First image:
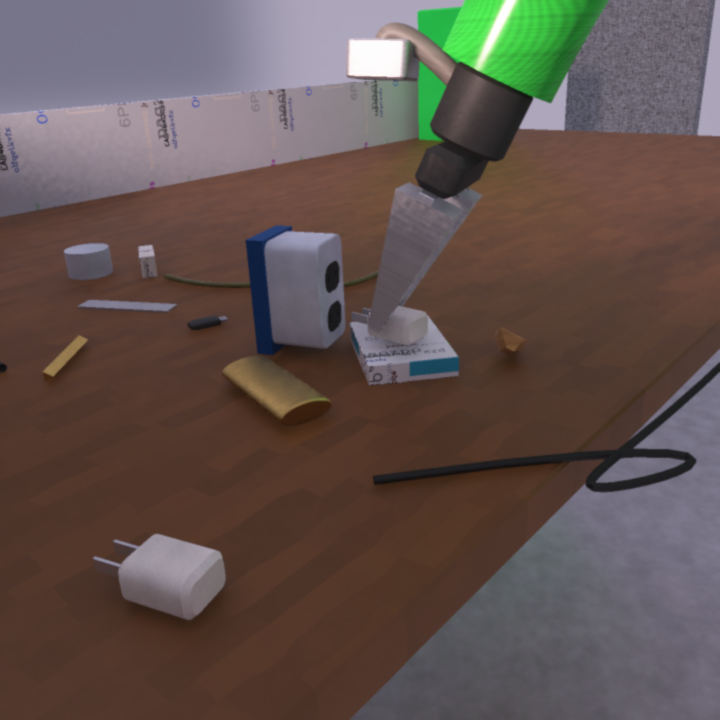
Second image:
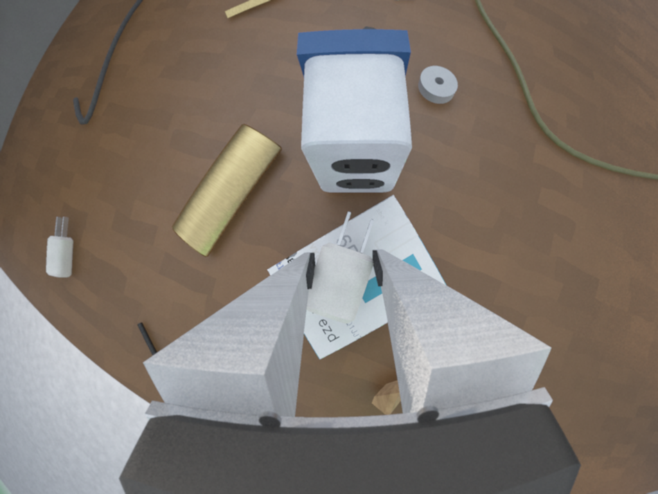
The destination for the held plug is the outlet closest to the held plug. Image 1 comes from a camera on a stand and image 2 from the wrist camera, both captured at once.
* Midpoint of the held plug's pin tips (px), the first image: [357, 314]
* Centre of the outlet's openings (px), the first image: [334, 316]
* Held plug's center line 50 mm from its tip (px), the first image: [411, 327]
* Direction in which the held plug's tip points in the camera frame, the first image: [-0.77, -0.22, 0.60]
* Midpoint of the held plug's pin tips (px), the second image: [360, 216]
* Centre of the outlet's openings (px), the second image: [360, 184]
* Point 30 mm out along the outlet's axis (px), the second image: [360, 238]
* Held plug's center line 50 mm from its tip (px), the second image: [330, 304]
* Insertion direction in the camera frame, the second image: [0.01, -1.00, 0.05]
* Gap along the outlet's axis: 0.0185 m
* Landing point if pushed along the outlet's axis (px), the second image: [360, 182]
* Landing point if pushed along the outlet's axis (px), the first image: [334, 312]
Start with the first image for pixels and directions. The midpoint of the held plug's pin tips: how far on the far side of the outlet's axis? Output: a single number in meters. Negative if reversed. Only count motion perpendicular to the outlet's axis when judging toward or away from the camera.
-0.0012
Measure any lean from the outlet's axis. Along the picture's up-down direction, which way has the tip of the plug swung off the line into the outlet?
Upward
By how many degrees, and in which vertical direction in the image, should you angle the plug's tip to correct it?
7° down
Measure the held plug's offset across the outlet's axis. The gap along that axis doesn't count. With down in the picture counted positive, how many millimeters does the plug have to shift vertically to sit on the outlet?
3.2 mm
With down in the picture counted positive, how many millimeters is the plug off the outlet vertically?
-3.2 mm
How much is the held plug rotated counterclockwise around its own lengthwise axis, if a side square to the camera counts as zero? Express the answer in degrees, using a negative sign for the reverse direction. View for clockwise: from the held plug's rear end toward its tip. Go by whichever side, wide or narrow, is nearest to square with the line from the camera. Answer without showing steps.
23
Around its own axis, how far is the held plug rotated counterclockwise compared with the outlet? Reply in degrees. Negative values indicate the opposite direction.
-3
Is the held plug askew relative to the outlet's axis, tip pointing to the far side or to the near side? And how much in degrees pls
Far side, 17°
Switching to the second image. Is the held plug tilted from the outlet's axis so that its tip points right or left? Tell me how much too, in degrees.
Right, 18°
